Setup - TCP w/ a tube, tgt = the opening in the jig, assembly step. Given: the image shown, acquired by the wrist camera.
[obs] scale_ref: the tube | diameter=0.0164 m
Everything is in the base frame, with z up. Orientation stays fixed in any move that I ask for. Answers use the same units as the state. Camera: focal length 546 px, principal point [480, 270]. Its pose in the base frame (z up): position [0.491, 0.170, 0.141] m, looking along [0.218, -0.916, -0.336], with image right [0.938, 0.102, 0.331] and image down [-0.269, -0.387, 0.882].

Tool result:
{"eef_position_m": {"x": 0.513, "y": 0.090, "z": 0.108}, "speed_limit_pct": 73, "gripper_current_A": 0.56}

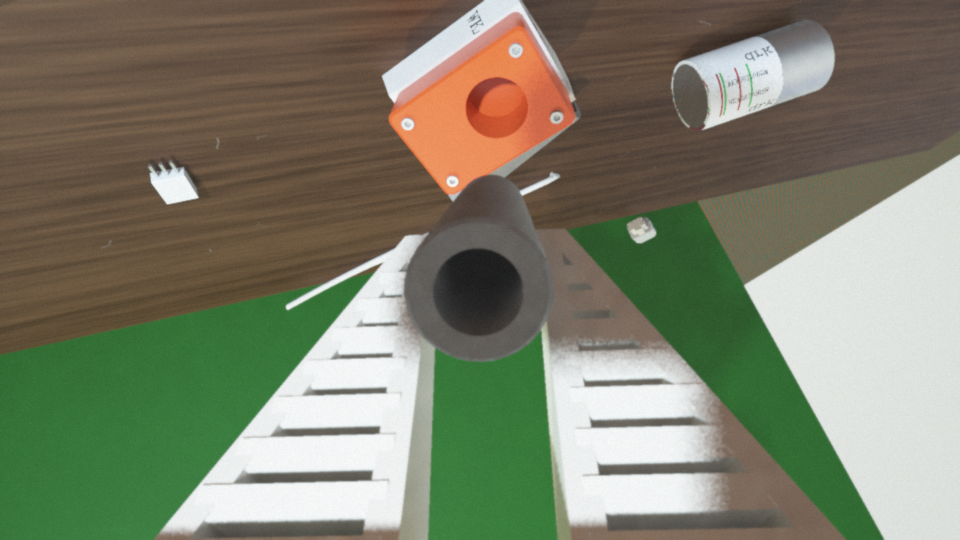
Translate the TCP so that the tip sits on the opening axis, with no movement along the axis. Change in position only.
{"x": 0.002, "y": 0.003, "z": -0.001}
